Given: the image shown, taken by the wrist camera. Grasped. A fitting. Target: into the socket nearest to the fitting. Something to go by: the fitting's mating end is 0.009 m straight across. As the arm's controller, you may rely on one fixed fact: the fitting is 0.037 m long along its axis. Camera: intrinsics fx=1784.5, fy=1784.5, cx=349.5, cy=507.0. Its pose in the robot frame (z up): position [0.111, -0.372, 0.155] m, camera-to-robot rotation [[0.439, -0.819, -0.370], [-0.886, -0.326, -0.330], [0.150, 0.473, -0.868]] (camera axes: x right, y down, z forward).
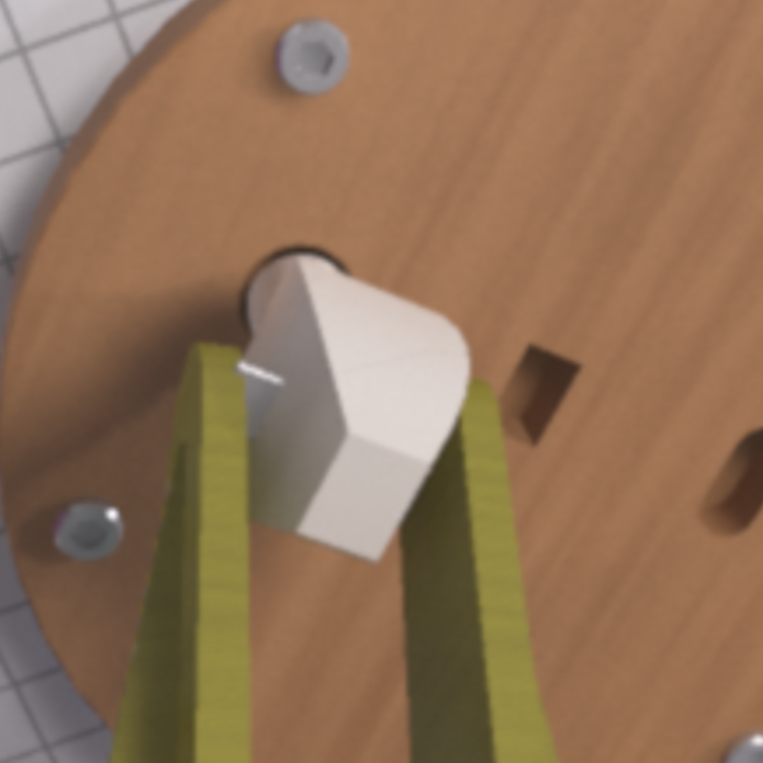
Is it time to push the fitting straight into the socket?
Yes. It's lined up and straight, so slide it straight in.

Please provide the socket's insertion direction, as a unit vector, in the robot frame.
[0.00, 0.00, -1.00]

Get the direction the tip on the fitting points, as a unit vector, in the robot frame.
[0.00, 0.00, -1.00]

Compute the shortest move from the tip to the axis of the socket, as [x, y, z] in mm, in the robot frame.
[0.0, 0.0, 0.0]

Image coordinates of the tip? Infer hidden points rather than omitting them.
[297, 301]

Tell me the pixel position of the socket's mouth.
[297, 301]

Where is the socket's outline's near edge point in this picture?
[281, 252]

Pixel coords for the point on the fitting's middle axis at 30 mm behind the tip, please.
[348, 453]

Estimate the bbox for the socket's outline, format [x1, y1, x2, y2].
[243, 249, 351, 351]

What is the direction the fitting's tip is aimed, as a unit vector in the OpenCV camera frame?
[-0.15, -0.47, 0.87]

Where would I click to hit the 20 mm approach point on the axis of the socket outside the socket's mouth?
[329, 396]

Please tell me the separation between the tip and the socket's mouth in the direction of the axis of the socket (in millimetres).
0.1 mm

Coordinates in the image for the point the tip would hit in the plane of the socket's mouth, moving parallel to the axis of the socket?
[297, 301]

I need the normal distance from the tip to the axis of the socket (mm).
0.0 mm
